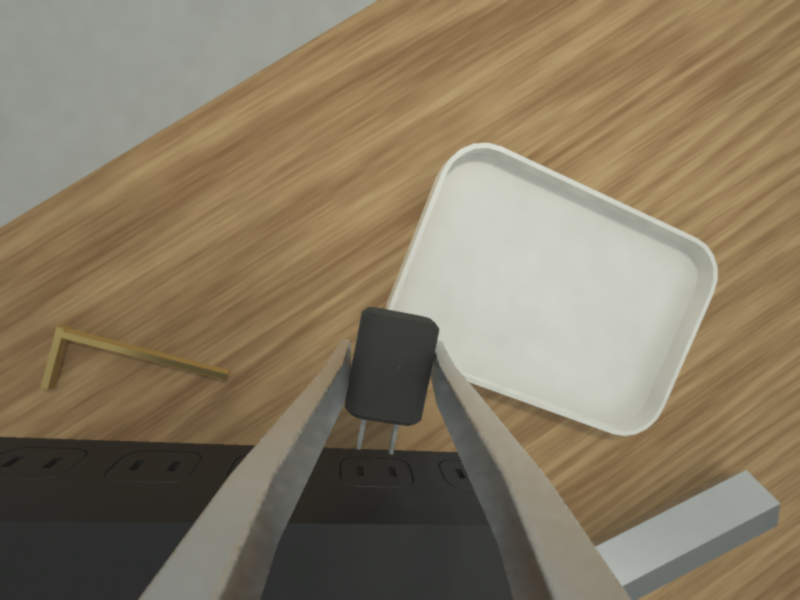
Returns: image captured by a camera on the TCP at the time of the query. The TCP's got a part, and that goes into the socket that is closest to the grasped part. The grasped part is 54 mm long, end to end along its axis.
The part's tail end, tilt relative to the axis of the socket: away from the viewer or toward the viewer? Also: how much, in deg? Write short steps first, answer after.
If it were straight, the part would be seen about 65° from end-on
It's seen about 66° from end-on
Its tail end leans 66 - 65 = 1° away from the viewer, so its tip points toward the viewer
Answer: Away, 1°
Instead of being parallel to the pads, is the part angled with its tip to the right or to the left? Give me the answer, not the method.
Left
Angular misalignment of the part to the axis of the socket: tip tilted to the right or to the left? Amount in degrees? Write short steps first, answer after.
Tip at (374, 449)
50 mm back along its center line: (398, 324)
If it were straight, that would be at (386, 323)
The difference has a component of 12.2 px to the right
At about 2.62 px/mm, that's 12.2 / 2.62 = 4.7 mm
Its tail end leans asin(4.7 / 50) = 5° that way, so its tip points to the left
Answer: Left, 5°
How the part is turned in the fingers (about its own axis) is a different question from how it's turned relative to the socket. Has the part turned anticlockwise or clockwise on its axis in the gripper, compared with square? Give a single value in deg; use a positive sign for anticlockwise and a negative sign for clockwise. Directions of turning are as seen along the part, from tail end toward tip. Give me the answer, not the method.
+4
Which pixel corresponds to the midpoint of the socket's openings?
(376, 471)
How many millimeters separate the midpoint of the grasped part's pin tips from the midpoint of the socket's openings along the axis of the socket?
8.6 mm
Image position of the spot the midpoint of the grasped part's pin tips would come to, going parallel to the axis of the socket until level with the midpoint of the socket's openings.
(372, 470)
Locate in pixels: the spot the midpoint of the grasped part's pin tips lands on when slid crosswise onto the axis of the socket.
(378, 450)
